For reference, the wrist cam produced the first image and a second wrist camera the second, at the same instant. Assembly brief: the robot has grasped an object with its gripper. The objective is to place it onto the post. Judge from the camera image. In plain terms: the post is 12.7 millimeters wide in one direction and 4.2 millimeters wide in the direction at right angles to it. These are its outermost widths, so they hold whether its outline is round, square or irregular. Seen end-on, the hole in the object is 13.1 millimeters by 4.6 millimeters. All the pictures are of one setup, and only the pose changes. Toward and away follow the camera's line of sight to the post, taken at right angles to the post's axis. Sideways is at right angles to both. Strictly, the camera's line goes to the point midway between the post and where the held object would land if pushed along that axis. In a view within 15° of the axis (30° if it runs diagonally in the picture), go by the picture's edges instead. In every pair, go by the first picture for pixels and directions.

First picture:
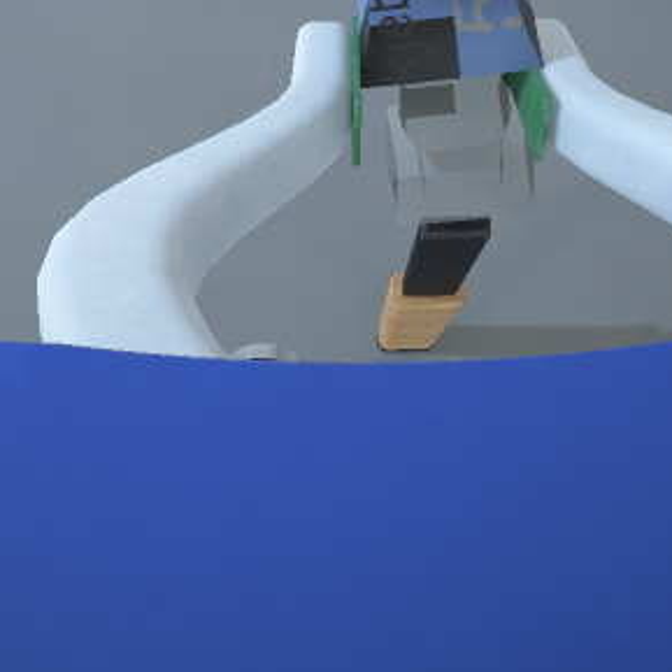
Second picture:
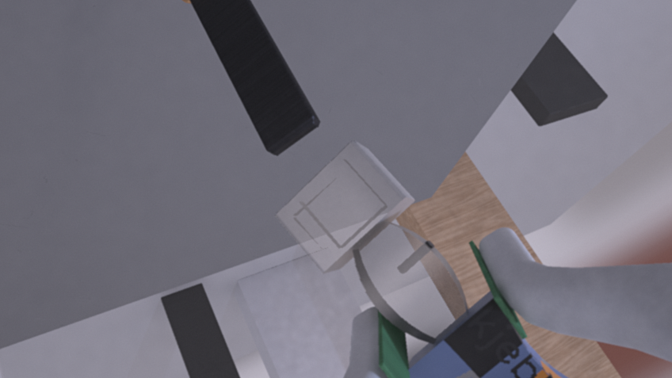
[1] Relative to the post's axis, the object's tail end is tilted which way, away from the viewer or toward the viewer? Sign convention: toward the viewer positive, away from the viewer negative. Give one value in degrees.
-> -7
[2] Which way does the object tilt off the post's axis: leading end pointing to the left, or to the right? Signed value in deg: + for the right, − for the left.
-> 13
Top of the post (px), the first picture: (456, 225)
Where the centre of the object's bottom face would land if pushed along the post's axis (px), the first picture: (456, 202)

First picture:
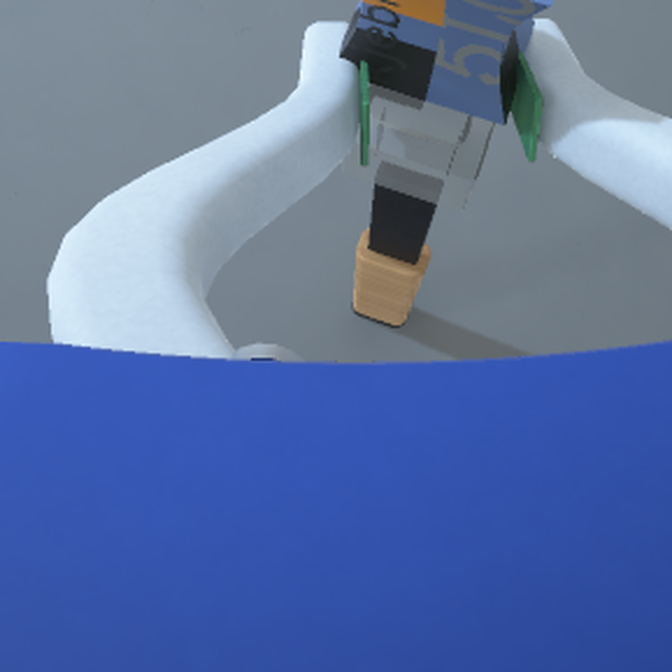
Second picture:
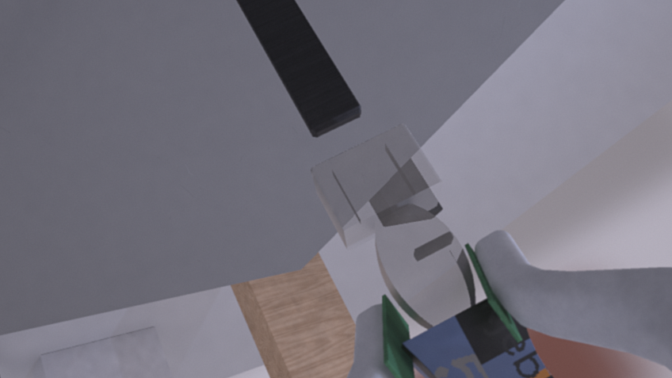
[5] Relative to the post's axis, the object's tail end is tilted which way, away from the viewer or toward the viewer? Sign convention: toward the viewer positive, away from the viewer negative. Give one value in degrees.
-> 0
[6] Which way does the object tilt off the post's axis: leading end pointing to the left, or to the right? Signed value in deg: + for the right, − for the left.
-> 0
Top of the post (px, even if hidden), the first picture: (410, 178)
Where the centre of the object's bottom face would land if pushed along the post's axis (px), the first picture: (410, 177)

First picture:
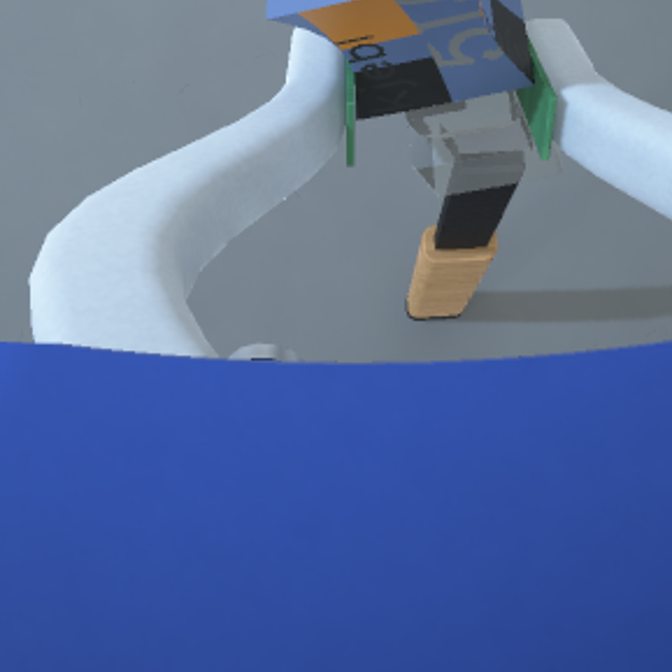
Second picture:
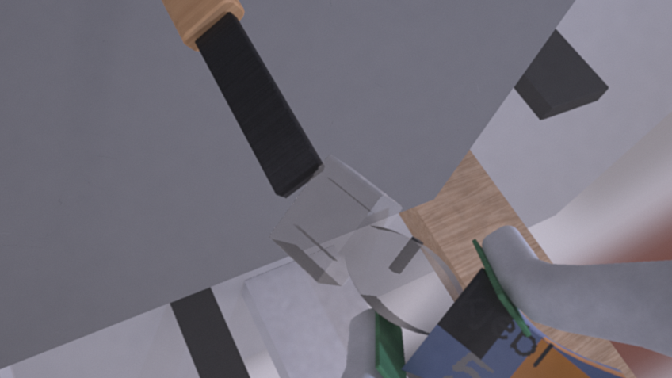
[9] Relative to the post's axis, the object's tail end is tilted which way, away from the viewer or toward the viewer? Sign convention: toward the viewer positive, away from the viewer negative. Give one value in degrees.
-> 9
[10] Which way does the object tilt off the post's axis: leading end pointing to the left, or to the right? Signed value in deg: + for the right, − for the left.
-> 17
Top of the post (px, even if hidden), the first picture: (491, 160)
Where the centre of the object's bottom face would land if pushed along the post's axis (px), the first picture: (491, 160)

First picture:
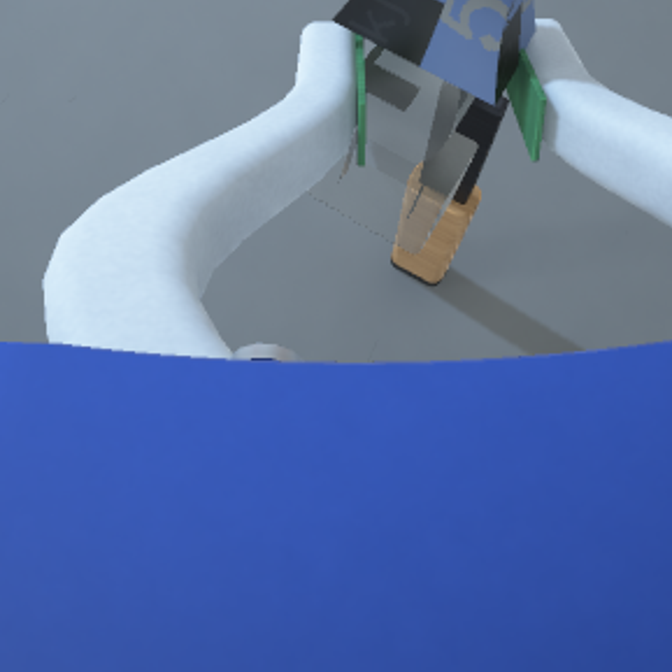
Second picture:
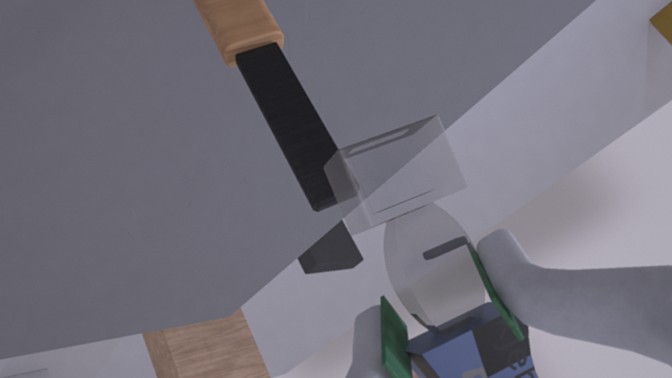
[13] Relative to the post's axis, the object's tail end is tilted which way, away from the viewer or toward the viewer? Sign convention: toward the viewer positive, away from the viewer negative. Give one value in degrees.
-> -17
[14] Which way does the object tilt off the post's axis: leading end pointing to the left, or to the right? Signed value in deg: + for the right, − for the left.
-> -6
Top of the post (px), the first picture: (476, 91)
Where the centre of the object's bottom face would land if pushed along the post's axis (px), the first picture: (376, 199)
